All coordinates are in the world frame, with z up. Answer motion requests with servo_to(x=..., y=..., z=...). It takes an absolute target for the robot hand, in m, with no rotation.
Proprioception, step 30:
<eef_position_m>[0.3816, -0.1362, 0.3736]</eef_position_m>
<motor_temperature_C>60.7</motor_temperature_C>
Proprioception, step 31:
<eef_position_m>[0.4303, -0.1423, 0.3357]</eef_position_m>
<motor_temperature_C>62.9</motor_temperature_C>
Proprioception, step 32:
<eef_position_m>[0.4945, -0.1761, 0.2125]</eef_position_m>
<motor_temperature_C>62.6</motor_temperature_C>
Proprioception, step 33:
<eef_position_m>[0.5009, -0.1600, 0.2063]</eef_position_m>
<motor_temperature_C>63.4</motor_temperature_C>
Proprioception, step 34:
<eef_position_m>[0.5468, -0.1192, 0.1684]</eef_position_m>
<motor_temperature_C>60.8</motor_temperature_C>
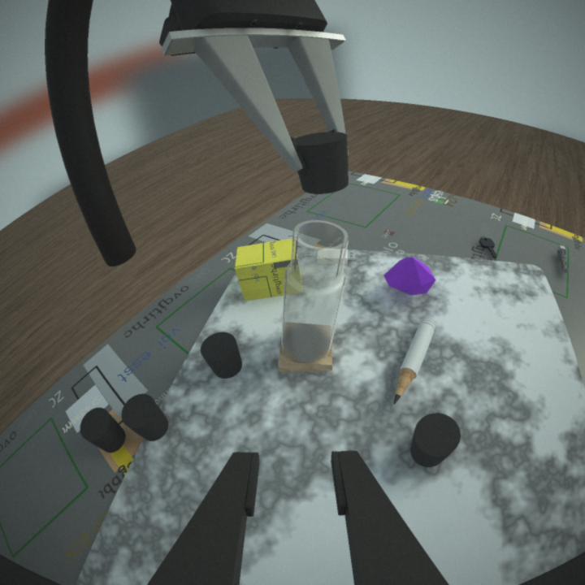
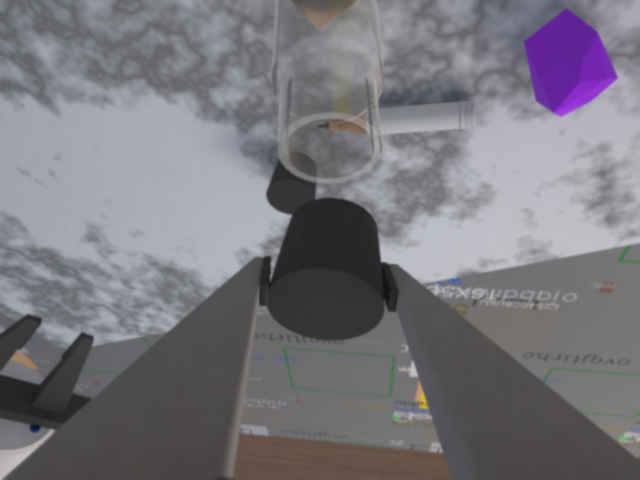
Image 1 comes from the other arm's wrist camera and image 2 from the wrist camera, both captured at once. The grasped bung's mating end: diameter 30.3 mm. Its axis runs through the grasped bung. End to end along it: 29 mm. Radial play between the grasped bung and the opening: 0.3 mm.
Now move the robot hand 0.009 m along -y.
servo_to(x=0.5468, y=-0.1282, z=0.1684)

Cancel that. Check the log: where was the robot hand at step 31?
[0.4303, -0.1423, 0.3357]
